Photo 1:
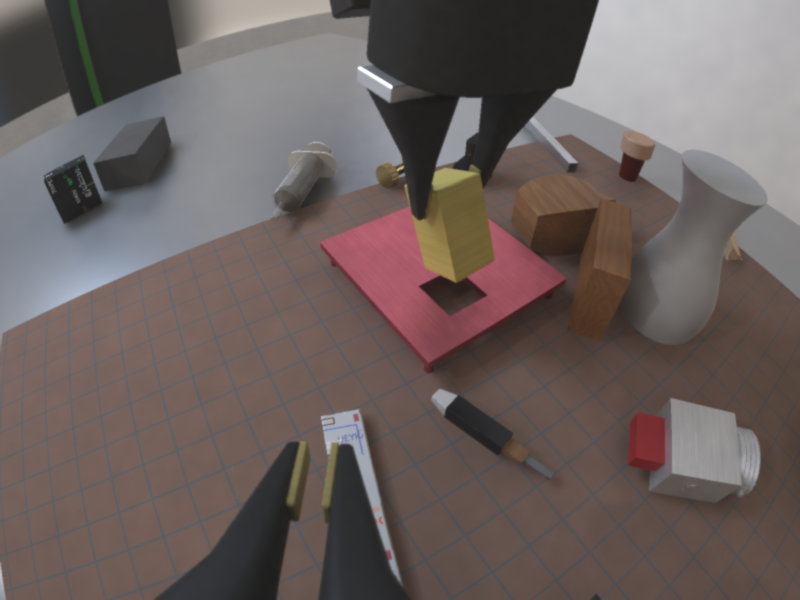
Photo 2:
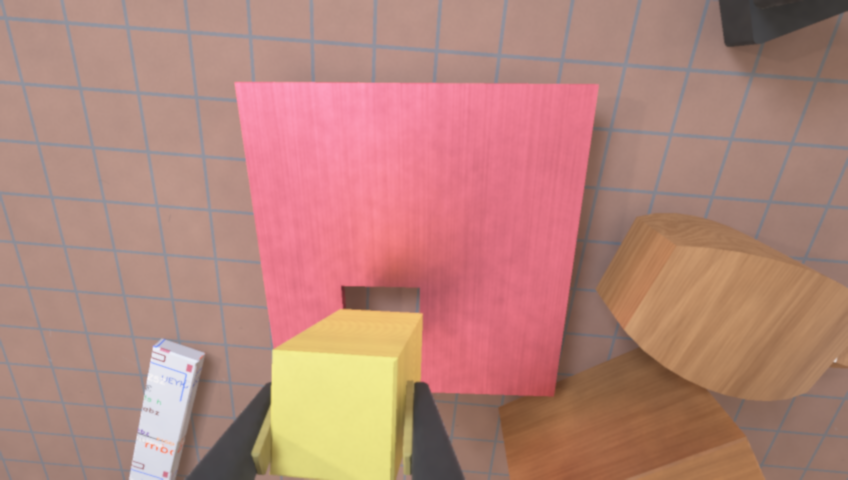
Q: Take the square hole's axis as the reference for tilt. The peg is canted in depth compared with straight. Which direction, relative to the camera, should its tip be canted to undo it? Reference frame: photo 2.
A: Toward the camera

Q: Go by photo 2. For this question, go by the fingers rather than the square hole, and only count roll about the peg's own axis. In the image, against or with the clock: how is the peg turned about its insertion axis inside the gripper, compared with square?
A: with the clock

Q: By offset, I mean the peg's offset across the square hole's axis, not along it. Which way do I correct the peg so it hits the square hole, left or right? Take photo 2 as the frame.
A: left

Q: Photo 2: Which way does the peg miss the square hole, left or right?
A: right

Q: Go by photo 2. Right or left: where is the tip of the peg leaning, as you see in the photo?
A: right

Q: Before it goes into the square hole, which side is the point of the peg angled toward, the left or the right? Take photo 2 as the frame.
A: It's angled toward the right.
